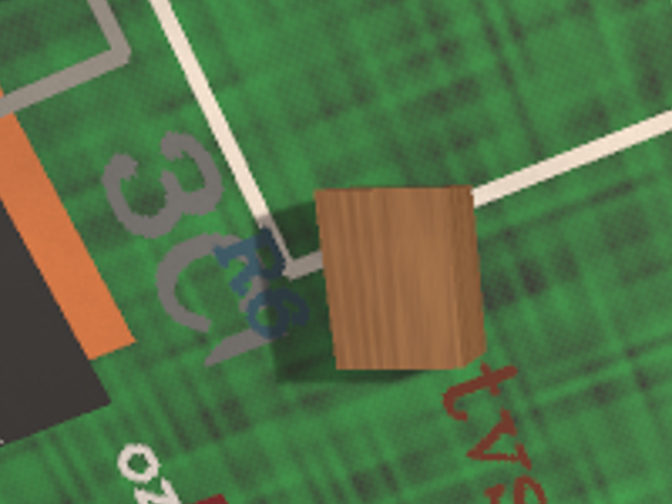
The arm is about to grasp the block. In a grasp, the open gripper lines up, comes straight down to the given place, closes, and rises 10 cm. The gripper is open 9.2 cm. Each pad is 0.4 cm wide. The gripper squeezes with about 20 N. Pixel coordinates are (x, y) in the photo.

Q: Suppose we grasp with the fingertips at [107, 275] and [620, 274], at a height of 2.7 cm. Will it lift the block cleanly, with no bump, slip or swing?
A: No.
